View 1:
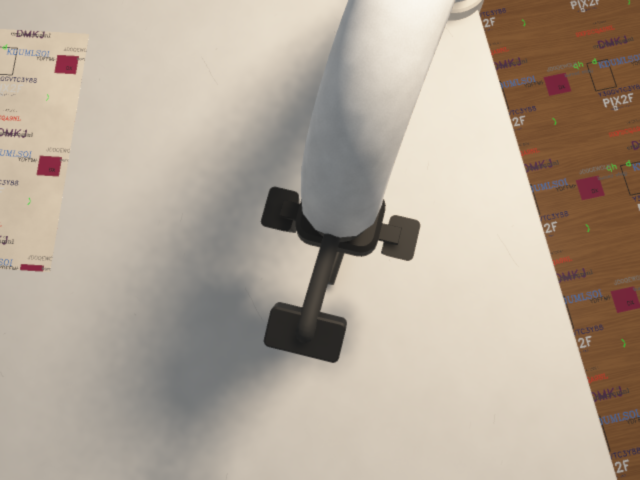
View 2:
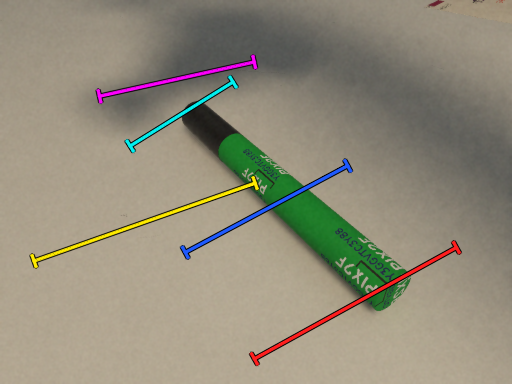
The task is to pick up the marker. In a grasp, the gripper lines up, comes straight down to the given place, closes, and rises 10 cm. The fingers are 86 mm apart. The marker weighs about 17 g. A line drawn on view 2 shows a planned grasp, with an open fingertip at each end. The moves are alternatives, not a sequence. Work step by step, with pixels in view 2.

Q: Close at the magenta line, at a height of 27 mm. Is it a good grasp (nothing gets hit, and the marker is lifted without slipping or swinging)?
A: Open fingertips: [99, 96] and [254, 62]
Way in: clear.
Between the pads: nothing. They close 11 mm short of it.
Answer: No.

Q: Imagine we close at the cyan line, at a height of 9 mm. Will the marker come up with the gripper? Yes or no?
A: Open fingertips: [130, 146] and [233, 82]
Way in: clear.
The fingers overlap it by 7 mm from their tips.
They meet a corner or a slope.
That's too steep for friction to hold.
Answer: No

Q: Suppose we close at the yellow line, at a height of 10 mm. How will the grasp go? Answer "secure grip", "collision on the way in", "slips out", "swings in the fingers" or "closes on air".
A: Open fingertips: [34, 260] and [255, 183]
Way in: a finger hits the marker at [256, 164].
Answer: collision on the way in
